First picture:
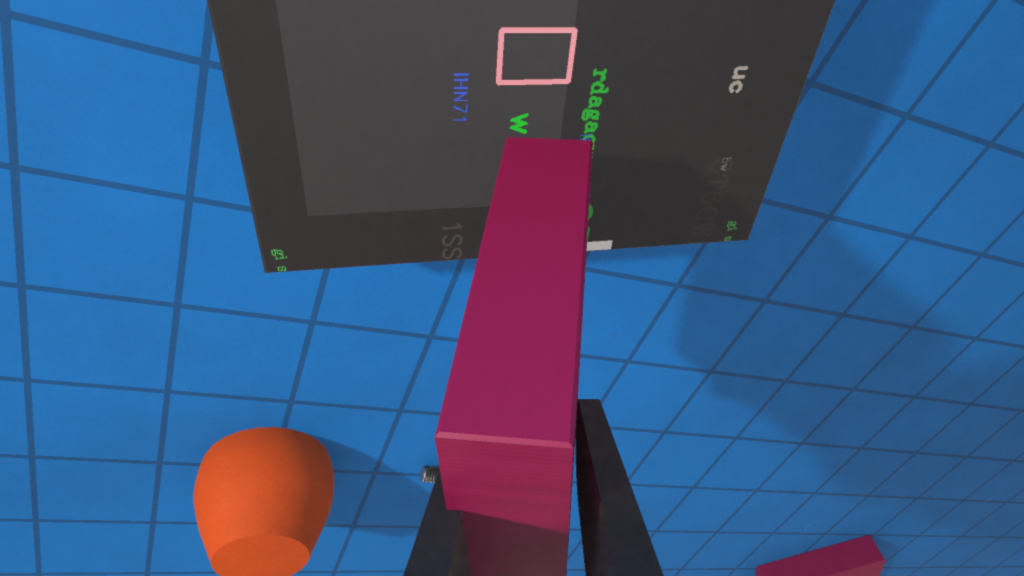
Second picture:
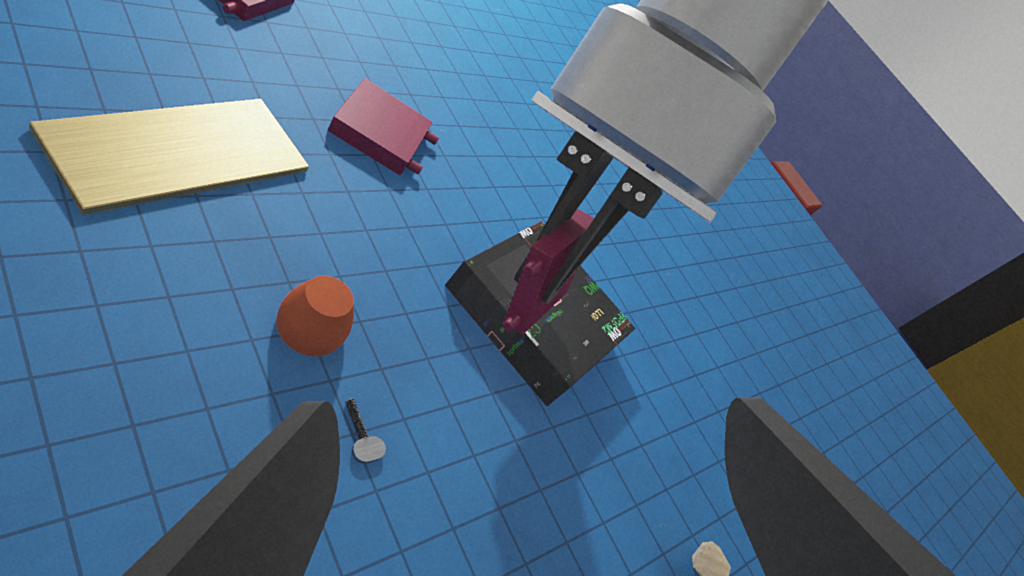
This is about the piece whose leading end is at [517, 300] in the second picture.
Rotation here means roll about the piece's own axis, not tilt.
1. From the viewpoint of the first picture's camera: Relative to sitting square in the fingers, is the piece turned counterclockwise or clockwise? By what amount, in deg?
Clockwise, 6.1 deg
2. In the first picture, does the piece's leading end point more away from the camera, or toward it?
Away
